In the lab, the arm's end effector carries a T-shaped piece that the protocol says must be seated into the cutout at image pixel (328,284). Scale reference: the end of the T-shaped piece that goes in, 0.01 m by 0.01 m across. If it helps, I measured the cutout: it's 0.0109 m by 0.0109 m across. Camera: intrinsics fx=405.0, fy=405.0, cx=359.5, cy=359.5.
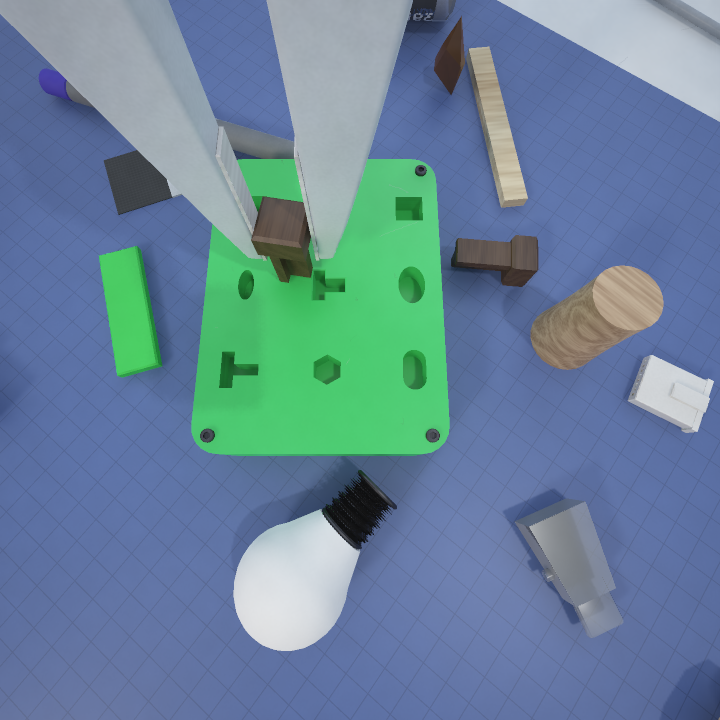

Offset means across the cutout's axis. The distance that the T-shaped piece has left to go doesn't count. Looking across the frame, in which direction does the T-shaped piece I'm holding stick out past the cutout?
To the left.

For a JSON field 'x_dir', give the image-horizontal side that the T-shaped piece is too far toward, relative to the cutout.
left

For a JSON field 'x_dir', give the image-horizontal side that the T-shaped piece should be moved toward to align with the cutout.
right

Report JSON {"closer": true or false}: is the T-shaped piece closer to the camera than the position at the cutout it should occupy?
{"closer": false}

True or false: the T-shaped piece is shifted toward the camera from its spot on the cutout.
False

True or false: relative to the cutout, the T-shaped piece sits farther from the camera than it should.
True

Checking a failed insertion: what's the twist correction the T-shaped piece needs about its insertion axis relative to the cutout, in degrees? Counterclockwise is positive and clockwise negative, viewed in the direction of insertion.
10°
